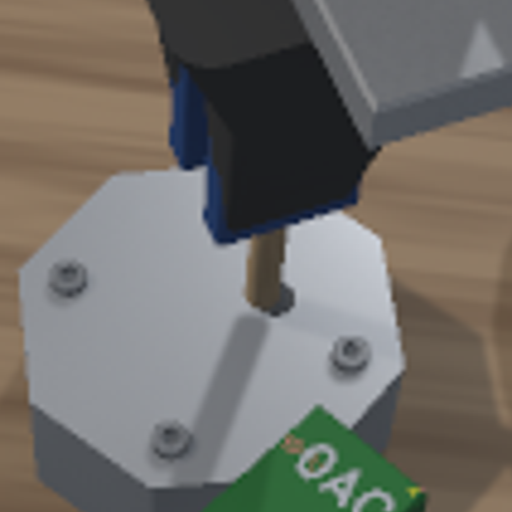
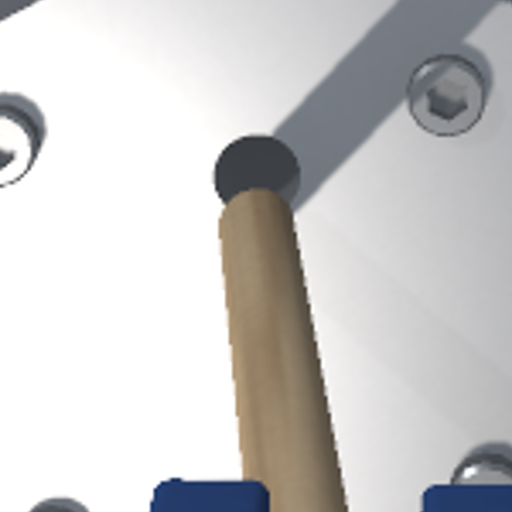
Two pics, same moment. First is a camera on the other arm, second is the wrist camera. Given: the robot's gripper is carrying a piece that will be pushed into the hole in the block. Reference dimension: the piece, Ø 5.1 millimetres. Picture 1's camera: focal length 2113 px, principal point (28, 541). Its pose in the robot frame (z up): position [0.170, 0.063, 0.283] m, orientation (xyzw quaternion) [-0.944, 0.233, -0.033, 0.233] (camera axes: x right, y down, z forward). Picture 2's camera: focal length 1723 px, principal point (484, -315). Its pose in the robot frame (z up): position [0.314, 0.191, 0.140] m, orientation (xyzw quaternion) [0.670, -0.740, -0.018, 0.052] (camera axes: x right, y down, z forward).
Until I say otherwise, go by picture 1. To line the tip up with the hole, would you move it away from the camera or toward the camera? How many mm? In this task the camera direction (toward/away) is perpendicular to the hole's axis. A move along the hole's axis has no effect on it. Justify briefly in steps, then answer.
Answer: Picture 1: tip at (262, 293), hole at (274, 298)
Picture 2: tip at (256, 223), hole at (257, 176)
Let g be the gap along the axis, d the offset away from picture 1's camera, and s the offset to the right in picture 1
s ≈ -1.9 mm
In picture 1 it looks 0.5 mm out along the axis: 0.55 g + 0.83 d = 0.5
In picture 2 it looks 0.6 mm across the axis (right is positive): -0.96 d + 0.3 s = 0.6
Solving: g = 2.7 mm, d = -1.2 mm
Answer: away, 1.2 mm
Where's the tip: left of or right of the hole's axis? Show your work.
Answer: Tip at (262, 293), hole at (274, 298)
Gap along the axis ≈ 2.8 mm
Pushed straight in, it lands at (261, 304)
Its miss has a component of 13.2 px left
Scale that way ≈ 6.88 px/mm
Offset = 13.2 / 6.88 = 1.9 mm
Answer: left
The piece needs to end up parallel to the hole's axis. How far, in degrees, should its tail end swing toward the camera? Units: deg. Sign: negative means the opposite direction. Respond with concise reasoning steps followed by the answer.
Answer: Tip at (262, 293)
10 mm back along its center line: (265, 263)
If it were straight, that would be at (265, 253)
The difference has a component of 9.6 px toward the camera
At about 5.97 px/mm, that's 9.6 / 5.97 = 1.6 mm
Its tail end leans asin(1.6 / 10) = 9° that way, so its tip points away from the camera
Answer: -9
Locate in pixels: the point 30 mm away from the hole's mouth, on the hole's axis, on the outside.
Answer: (287, 172)
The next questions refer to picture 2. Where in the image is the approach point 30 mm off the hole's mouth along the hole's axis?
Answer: (212, 393)
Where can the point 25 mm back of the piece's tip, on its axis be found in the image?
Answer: (286, 440)
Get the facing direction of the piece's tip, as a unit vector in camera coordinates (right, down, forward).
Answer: [-0.19, -0.17, 0.97]
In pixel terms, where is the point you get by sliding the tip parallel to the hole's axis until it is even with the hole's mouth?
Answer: (259, 207)
